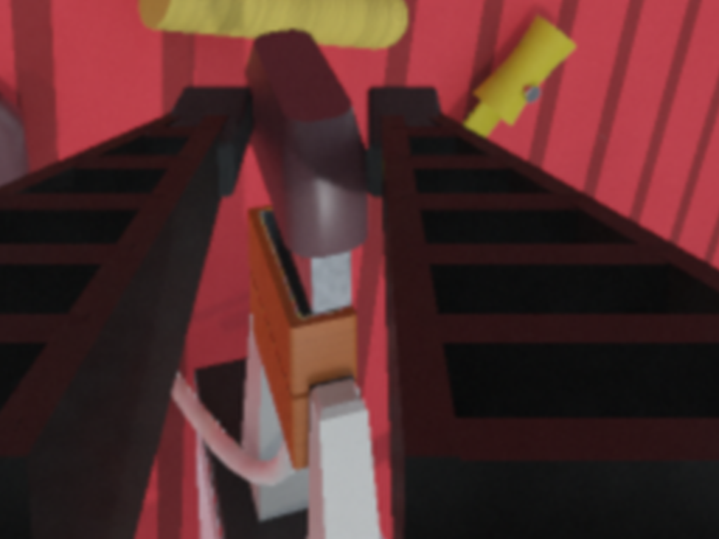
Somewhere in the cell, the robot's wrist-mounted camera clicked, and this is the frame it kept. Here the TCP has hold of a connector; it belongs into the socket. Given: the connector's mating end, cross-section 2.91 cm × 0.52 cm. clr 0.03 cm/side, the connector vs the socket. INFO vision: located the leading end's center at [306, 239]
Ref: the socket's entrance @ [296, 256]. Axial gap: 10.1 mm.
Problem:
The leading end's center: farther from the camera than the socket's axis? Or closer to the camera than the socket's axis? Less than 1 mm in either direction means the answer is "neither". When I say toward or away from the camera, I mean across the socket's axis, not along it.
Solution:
closer

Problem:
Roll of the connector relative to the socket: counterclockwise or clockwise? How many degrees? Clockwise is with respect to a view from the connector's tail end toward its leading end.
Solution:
0 degrees

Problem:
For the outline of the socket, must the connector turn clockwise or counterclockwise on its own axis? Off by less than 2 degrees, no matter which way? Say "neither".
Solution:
neither

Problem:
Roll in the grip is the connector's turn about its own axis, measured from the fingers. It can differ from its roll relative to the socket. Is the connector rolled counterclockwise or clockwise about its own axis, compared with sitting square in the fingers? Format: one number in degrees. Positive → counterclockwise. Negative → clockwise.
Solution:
18

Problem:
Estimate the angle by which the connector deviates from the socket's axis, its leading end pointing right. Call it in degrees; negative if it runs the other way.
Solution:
1

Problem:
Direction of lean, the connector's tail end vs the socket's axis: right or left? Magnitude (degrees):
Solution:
left, 1 degree

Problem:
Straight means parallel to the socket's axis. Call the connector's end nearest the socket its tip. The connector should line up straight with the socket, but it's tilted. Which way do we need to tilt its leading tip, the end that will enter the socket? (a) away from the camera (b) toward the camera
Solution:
b

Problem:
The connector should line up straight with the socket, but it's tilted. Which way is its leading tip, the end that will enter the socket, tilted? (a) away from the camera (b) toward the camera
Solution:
a
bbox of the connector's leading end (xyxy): [267, 179, 352, 315]
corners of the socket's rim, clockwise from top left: [260, 212], [293, 206], [340, 309], [300, 317]
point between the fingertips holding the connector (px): [310, 108]
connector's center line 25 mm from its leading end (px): [299, 85]
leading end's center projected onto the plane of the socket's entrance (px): [307, 301]
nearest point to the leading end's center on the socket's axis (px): [295, 198]
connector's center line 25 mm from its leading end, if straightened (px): [303, 76]
